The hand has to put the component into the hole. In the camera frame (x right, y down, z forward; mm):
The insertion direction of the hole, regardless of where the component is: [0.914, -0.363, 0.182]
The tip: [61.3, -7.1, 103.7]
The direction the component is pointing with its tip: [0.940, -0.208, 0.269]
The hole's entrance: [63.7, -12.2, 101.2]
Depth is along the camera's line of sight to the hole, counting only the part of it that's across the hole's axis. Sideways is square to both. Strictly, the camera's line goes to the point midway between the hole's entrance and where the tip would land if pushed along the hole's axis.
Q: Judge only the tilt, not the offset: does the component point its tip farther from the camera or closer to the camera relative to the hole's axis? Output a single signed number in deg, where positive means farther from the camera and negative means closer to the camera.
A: 7

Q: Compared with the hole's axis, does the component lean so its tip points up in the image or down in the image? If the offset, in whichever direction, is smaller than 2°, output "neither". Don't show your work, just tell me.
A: down

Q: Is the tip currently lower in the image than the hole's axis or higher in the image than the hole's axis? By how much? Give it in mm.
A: 3 mm lower

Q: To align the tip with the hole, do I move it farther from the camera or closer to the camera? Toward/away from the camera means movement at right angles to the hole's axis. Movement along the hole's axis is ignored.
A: closer
